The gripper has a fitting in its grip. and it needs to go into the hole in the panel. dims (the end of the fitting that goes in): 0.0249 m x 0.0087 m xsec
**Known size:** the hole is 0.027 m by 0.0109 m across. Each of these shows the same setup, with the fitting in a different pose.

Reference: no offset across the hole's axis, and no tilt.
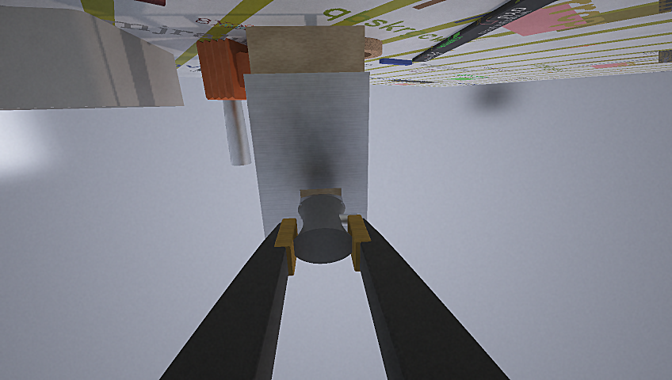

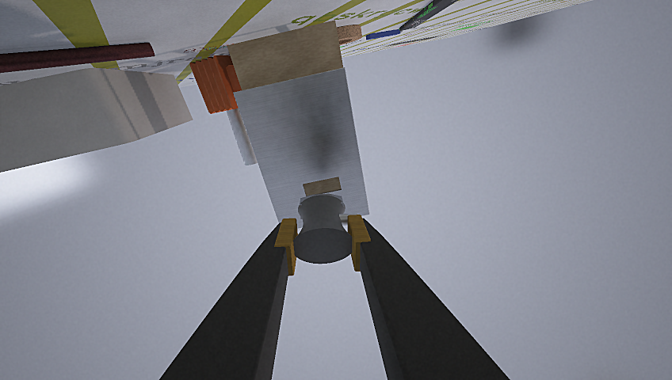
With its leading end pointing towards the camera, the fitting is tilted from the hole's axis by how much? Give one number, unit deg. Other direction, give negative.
-6
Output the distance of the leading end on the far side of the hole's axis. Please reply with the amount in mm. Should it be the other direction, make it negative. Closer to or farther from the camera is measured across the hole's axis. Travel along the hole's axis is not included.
-1.9
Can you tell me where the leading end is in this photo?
[321, 196]
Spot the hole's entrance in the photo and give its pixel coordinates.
[322, 187]

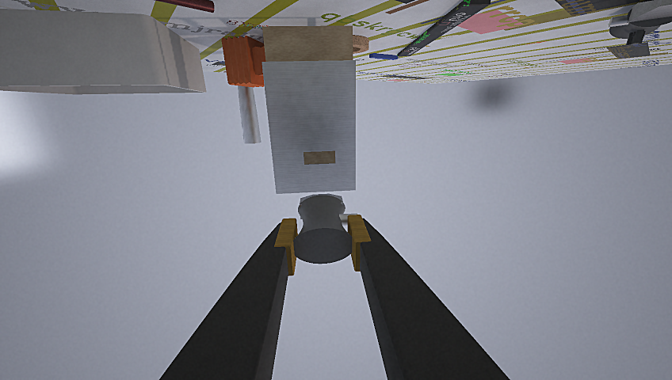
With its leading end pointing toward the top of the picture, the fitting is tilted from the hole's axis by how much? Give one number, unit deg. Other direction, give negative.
0
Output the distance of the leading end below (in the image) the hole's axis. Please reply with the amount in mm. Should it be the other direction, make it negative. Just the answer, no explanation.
14.5
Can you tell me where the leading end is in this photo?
[321, 196]
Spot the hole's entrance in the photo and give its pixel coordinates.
[319, 157]

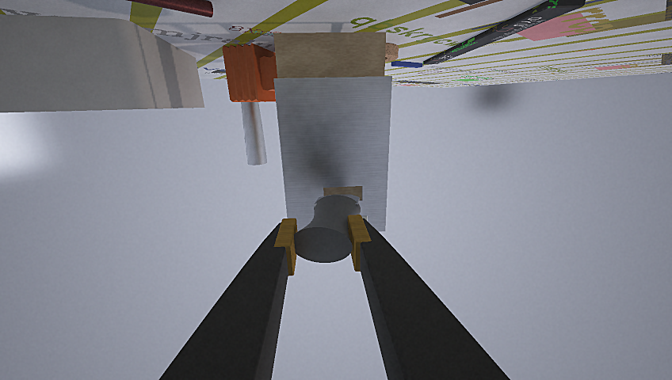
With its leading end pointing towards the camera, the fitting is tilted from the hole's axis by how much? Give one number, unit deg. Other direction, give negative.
-4
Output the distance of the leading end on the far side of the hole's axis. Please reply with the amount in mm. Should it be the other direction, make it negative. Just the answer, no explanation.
-1.7
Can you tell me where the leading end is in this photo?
[342, 196]
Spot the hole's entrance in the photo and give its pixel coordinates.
[343, 194]

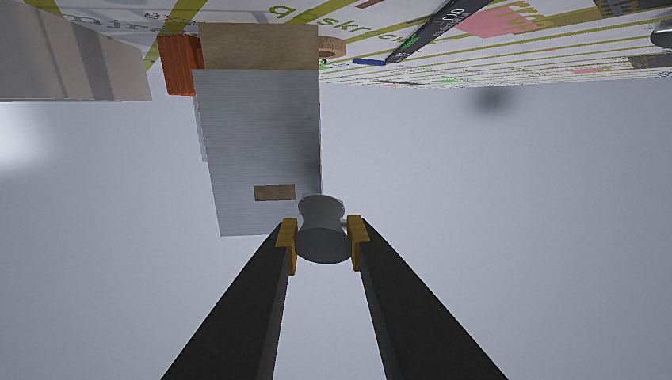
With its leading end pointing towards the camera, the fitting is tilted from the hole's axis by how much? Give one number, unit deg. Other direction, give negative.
0
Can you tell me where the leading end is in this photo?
[321, 196]
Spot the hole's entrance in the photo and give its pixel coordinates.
[274, 192]

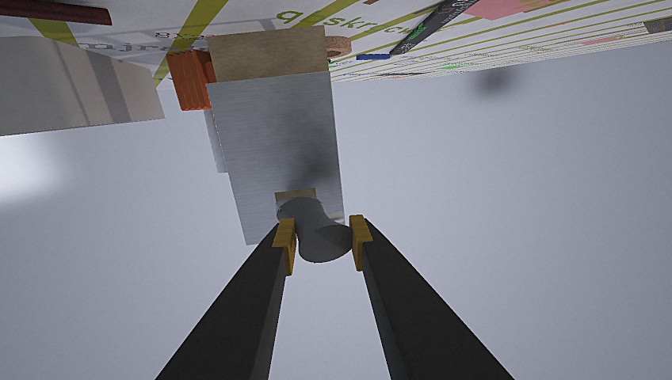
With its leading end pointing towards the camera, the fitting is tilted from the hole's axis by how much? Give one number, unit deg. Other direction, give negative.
-8
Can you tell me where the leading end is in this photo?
[290, 200]
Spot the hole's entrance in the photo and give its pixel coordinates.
[296, 197]

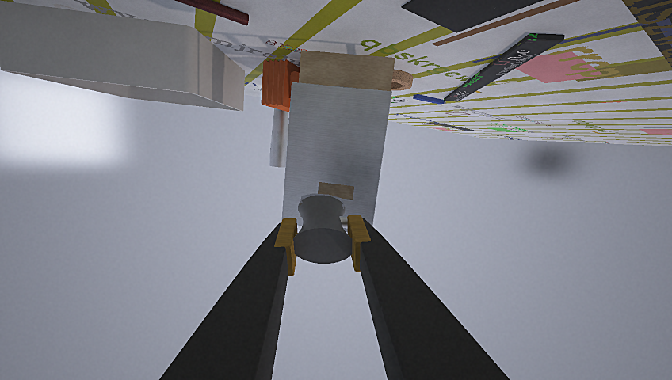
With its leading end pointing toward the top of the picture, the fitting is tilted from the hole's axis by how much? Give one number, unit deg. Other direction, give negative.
9
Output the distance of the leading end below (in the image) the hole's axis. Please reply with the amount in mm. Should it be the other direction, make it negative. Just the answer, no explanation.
-0.7
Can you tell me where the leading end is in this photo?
[321, 196]
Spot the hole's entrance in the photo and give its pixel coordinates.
[335, 191]

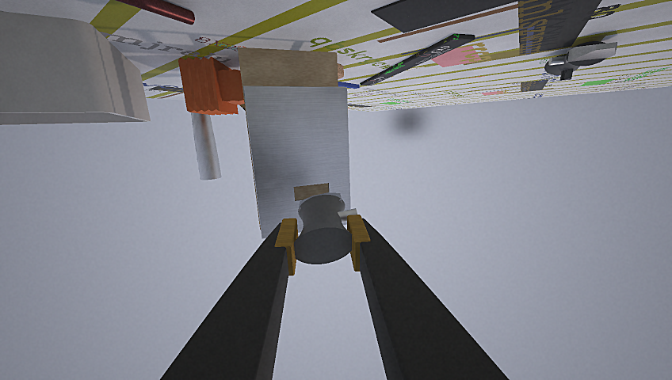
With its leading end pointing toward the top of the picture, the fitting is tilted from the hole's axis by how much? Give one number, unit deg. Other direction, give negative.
6
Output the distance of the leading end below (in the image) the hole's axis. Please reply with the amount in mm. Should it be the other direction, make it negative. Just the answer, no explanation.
-2.5
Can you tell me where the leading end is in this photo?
[321, 196]
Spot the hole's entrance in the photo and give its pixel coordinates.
[312, 191]
